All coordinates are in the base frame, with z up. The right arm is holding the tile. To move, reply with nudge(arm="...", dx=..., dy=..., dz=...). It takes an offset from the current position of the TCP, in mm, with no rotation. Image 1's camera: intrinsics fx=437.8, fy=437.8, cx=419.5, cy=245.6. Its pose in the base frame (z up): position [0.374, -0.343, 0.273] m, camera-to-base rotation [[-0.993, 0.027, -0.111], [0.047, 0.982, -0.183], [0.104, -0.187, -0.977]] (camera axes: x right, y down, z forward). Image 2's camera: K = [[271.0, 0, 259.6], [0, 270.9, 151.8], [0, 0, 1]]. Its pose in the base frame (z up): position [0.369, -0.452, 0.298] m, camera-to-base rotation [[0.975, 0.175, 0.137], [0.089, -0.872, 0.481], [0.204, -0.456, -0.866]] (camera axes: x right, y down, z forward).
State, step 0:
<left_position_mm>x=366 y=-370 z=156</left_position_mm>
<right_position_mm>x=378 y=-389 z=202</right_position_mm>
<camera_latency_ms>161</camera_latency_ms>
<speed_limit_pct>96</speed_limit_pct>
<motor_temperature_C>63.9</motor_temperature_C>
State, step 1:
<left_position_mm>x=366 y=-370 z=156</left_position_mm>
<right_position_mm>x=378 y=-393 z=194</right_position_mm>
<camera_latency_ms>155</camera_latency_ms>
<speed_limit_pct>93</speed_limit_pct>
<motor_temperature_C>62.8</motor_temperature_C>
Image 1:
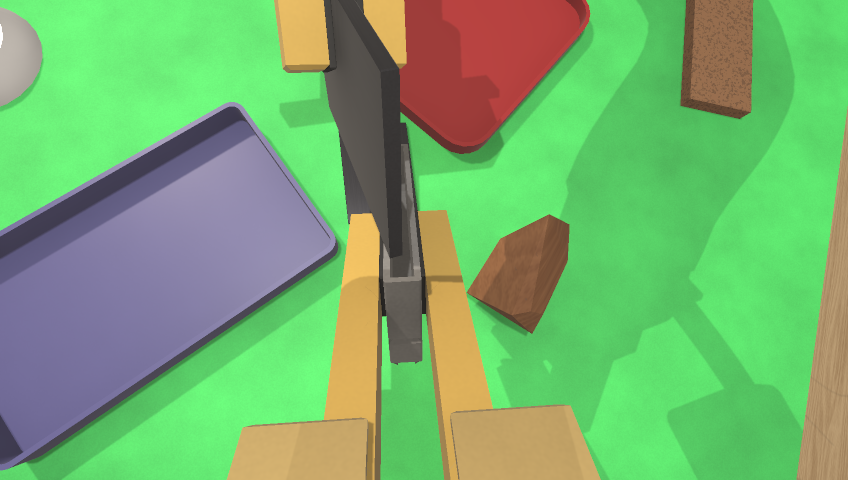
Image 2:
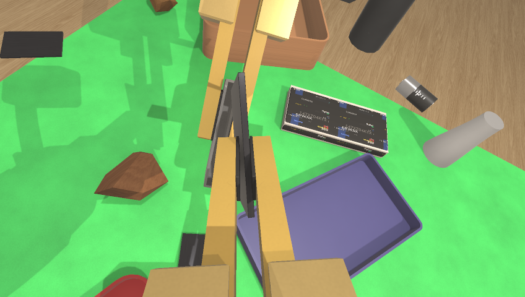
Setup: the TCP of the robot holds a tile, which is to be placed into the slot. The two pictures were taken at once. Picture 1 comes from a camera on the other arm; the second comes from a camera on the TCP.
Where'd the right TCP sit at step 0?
x=378 y=-389 z=202

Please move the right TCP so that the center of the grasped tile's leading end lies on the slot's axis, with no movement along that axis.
nudge(arm="right", dx=-9, dy=1, dz=1)
